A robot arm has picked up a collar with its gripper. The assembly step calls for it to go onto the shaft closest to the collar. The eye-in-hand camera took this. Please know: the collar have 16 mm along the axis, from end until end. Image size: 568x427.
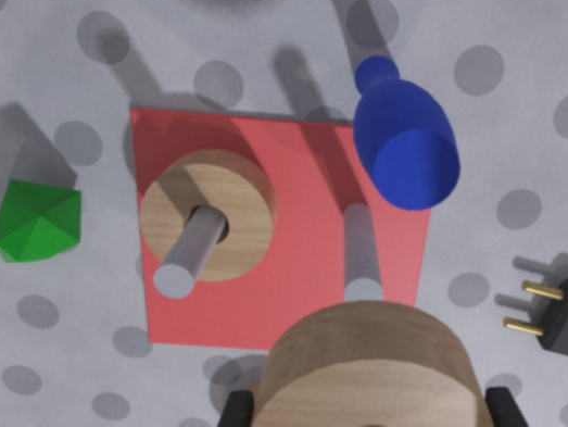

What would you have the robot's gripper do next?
It's lined up and straight, so guide it straight on.

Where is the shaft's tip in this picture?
(363, 295)

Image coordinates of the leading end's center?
(367, 386)

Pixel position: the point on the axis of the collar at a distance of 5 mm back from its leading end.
(368, 405)

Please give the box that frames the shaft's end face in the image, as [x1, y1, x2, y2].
[344, 278, 383, 311]

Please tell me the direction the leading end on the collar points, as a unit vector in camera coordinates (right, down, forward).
[-0.01, -0.36, 0.93]

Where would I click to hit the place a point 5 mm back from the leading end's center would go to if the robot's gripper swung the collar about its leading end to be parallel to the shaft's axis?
(368, 405)

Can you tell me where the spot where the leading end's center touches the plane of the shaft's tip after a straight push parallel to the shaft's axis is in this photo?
(361, 293)
